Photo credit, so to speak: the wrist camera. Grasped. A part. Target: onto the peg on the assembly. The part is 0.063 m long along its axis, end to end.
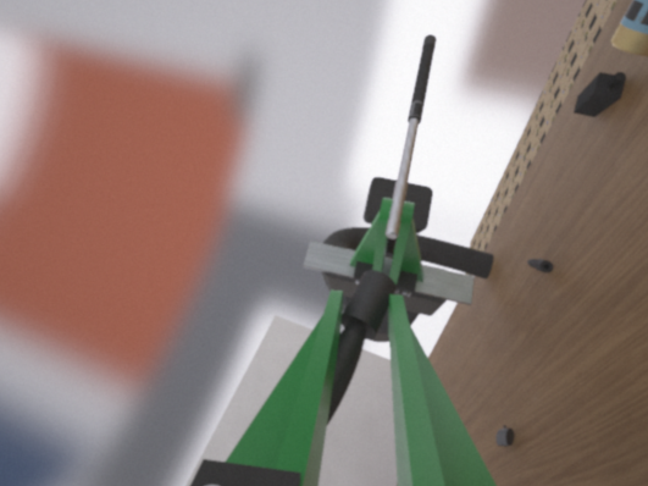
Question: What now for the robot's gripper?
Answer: Swing the part's rear end 12° right and 11° to the far side, pivoting on its leading end. Shift the part 1 mm right. Then guide it straight on.
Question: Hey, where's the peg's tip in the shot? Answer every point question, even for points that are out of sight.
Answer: [391, 236]
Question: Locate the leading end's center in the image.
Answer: [379, 281]
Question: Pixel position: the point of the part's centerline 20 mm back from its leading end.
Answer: [360, 322]
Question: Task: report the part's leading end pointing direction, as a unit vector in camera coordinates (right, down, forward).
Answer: [0.47, -0.65, 0.60]
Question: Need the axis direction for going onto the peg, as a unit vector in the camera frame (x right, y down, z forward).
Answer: [0.27, -0.82, 0.50]
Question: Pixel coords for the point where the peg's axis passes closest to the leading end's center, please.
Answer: [382, 282]
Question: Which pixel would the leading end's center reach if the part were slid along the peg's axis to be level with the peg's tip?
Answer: [388, 235]
